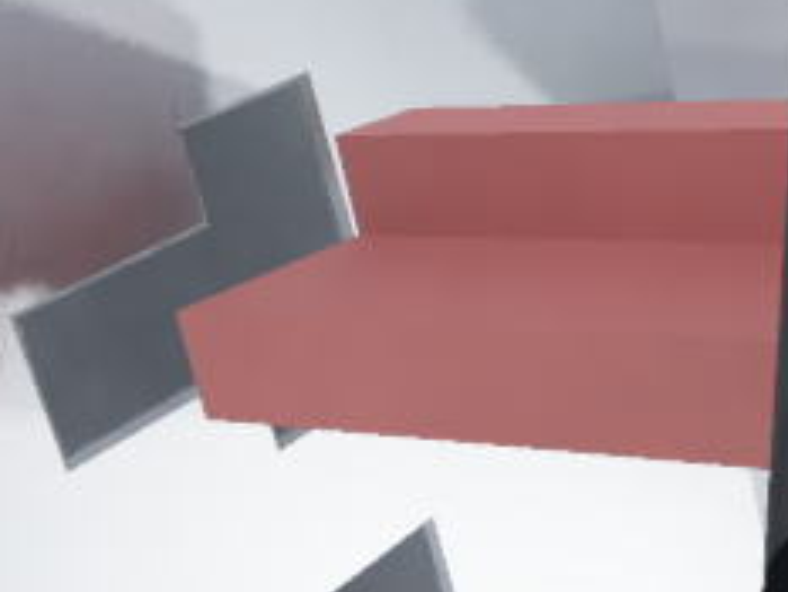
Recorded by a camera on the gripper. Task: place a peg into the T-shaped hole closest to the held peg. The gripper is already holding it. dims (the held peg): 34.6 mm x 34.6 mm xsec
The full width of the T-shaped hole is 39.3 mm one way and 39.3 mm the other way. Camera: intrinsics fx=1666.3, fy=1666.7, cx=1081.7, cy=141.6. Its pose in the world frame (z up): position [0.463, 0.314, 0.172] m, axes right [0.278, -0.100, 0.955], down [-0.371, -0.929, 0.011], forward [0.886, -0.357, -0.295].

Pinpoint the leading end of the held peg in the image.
(329, 303)

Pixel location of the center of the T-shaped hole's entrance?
(210, 305)

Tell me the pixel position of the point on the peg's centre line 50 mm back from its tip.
(702, 319)

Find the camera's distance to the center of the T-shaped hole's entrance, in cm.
21.2 cm

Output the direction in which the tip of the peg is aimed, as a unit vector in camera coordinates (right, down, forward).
[-0.91, 0.01, 0.42]

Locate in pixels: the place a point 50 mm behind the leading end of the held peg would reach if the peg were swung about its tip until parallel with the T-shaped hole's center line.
(703, 356)

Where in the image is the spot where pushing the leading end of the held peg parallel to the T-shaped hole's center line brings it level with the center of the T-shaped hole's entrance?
(222, 287)

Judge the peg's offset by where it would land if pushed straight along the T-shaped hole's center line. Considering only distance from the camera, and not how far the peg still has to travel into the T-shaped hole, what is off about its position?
It is too far from the camera

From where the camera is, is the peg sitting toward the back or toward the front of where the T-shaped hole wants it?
back

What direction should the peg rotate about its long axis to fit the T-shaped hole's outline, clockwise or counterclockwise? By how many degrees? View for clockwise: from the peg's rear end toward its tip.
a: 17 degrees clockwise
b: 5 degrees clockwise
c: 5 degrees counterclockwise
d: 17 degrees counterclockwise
c

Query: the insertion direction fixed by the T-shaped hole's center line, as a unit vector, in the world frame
[0.14, 0.00, -0.99]

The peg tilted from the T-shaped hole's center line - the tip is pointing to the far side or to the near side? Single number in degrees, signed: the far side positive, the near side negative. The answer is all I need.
+1

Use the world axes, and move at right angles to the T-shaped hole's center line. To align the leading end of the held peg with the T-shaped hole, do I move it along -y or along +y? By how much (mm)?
-y, 1.2 mm

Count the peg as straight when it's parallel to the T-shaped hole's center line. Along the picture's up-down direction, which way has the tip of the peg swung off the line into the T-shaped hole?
Downward

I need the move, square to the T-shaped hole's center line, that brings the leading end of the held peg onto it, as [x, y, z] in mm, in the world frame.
[-2.0, -1.2, -0.3]

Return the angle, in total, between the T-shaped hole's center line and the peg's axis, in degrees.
4 degrees

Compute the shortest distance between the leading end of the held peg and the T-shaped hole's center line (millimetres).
2.3 mm
